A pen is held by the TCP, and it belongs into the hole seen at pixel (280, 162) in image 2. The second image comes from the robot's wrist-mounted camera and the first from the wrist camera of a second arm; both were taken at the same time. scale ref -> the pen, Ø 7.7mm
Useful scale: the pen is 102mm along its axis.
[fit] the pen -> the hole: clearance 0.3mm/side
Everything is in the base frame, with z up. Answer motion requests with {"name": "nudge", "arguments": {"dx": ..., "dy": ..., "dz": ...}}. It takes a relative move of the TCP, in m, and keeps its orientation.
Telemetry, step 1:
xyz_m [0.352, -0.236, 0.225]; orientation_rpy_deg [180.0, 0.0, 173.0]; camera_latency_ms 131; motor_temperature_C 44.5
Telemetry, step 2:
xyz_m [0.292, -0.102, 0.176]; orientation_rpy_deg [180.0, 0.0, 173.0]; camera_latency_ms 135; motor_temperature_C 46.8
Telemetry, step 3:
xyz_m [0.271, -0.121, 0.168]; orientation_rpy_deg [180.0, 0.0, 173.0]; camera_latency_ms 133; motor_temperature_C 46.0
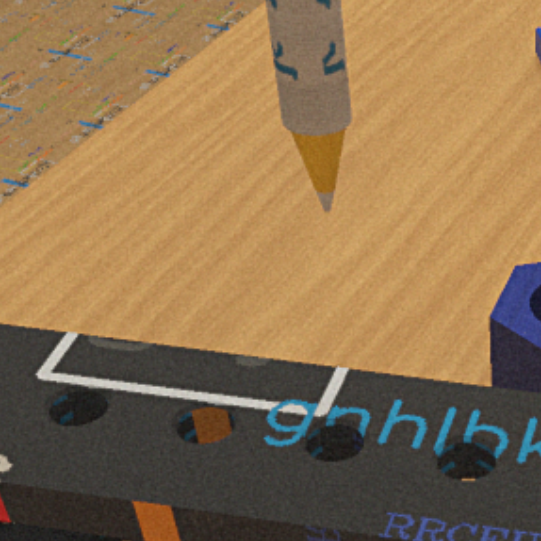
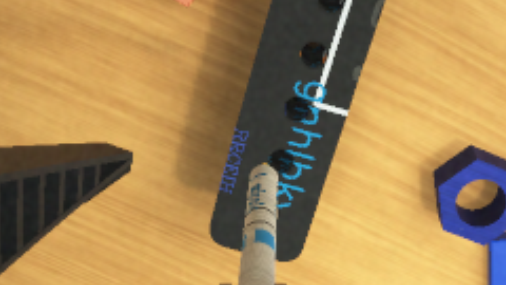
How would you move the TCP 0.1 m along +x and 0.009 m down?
{"name": "nudge", "arguments": {"dx": 0.100, "dy": 0.000, "dz": -0.009}}

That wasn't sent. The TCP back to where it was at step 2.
{"name": "nudge", "arguments": {"dx": 0.021, "dy": 0.019, "dz": 0.008}}
